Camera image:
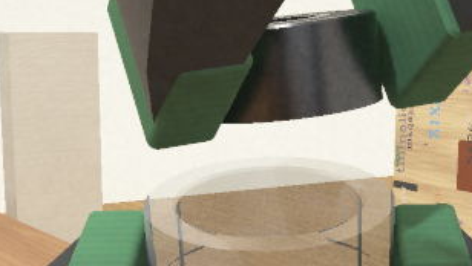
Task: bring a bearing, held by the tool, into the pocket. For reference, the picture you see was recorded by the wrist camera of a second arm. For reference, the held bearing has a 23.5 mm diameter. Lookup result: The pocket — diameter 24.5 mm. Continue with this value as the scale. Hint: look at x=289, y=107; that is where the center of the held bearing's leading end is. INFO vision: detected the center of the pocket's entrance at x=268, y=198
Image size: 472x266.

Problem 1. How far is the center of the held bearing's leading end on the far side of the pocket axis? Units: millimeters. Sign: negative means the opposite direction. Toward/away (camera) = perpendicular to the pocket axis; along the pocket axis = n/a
-0.7

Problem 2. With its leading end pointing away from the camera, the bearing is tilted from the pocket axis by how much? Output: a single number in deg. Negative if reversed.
-10

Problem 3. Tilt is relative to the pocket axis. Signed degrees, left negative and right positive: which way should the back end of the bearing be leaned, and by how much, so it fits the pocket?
+5°

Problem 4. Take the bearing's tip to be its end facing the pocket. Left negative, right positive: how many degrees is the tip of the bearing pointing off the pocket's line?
5°

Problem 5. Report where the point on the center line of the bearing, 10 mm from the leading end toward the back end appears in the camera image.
x=280, y=26

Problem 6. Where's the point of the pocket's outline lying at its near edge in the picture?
x=268, y=236

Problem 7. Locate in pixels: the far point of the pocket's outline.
x=268, y=166

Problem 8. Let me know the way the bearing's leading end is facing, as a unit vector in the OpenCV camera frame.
[0.11, 0.96, 0.26]

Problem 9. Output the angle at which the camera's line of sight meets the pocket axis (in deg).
68°

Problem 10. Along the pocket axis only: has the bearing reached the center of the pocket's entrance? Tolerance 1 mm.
No

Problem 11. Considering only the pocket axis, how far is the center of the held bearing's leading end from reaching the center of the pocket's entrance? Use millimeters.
12.7 mm

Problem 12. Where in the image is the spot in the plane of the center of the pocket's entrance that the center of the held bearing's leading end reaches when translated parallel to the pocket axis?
x=291, y=200

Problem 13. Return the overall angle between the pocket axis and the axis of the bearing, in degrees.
11°
